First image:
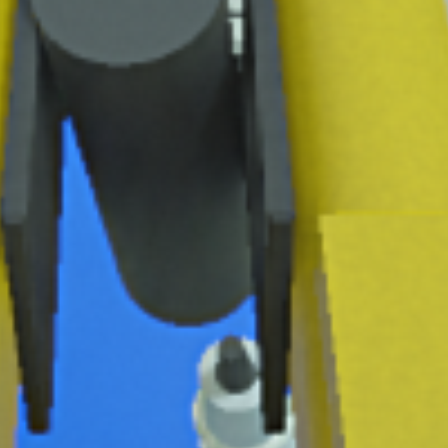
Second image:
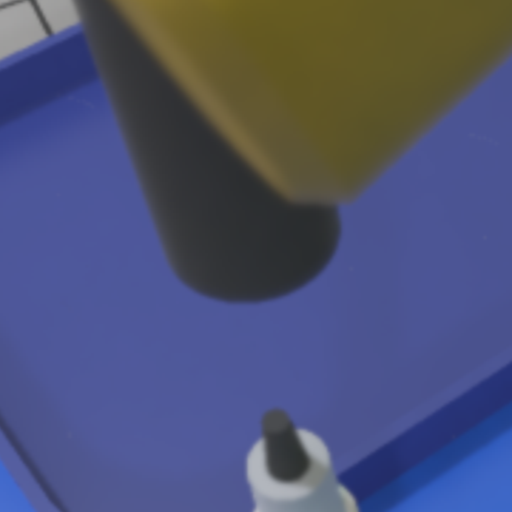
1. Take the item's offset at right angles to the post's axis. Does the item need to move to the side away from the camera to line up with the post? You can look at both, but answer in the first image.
Yes
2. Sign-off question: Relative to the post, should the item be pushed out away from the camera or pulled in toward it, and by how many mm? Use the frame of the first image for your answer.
Out away from the camera, 1.3 mm
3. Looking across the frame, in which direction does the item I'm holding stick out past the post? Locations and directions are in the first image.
To the left.
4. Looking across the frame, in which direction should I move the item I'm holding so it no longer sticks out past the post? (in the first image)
To the right.
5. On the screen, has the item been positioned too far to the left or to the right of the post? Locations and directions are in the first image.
It has been positioned too far to the left.
